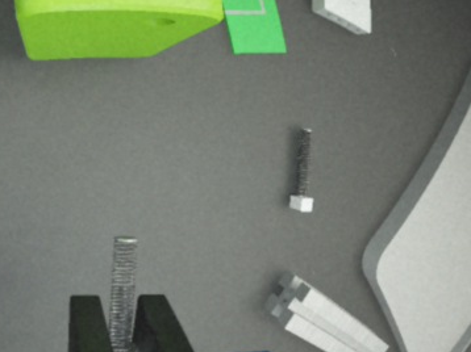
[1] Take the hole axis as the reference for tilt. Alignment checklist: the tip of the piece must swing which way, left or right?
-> left
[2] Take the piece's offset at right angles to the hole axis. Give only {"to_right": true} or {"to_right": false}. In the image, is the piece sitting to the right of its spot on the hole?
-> {"to_right": false}
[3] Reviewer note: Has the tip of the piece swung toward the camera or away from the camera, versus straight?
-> The tip has swung 10° away from the camera.
